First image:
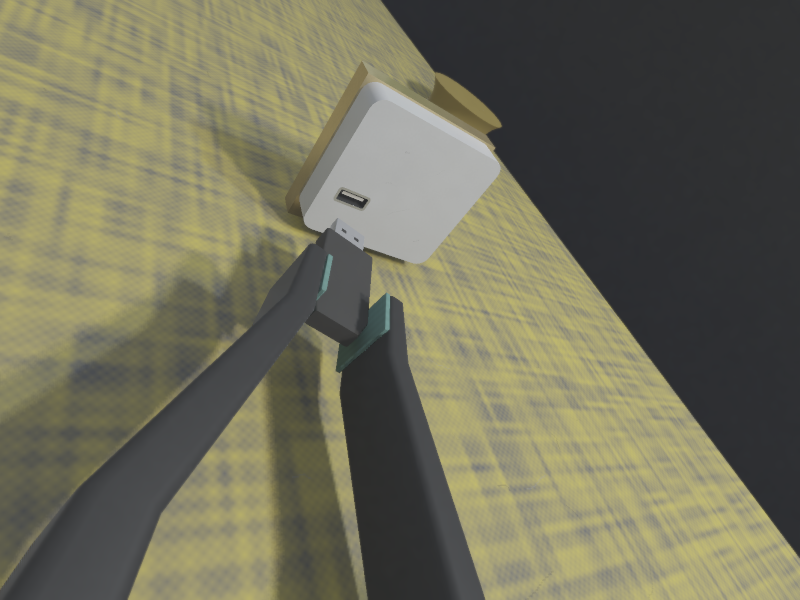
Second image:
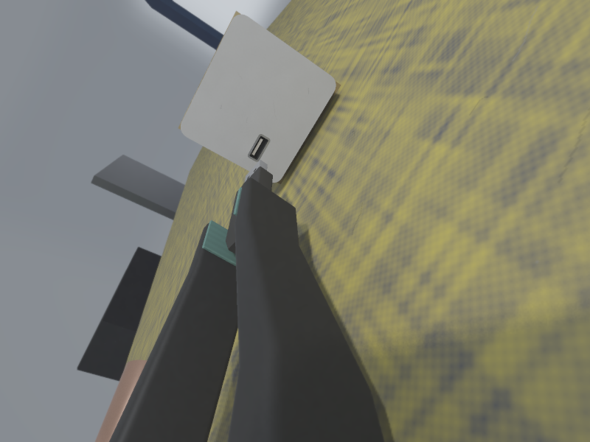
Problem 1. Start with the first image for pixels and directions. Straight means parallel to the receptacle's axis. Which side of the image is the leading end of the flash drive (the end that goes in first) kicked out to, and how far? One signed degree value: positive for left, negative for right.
-13°

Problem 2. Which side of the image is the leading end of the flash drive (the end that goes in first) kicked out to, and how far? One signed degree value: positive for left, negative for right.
-13°

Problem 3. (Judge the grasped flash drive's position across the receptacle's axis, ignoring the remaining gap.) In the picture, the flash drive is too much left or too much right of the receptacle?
Too much left

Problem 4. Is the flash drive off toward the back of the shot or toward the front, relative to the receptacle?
Toward the front

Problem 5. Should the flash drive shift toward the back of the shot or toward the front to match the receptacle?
Toward the back

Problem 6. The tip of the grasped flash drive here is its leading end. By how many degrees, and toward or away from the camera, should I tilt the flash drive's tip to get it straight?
13 degrees, toward the camera.

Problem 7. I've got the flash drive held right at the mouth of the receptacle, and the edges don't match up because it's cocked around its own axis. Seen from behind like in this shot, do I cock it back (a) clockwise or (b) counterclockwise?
b

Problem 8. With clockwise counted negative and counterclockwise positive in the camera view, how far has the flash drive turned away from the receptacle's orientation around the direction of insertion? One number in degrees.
-7°

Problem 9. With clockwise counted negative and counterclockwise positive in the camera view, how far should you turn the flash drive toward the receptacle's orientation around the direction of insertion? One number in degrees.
+7°
